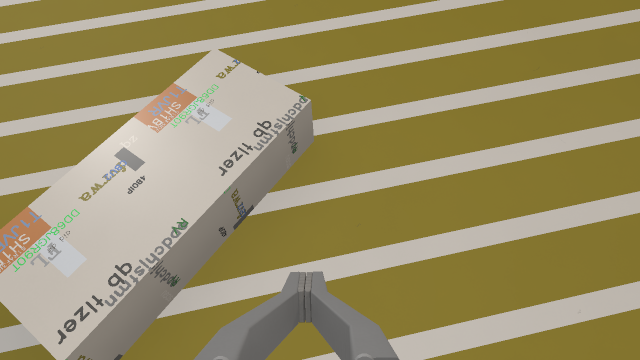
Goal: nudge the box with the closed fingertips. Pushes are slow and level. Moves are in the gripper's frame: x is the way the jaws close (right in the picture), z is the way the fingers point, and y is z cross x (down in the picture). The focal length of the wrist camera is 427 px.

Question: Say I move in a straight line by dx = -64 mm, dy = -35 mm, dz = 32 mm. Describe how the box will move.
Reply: It slides along with almost no turn.

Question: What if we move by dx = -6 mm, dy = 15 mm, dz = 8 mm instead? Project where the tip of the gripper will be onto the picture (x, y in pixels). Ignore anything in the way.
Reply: (295, 312)

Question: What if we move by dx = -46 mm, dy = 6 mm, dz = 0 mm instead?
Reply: (191, 302)

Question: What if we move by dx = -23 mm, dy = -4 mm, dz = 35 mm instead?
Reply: (260, 246)
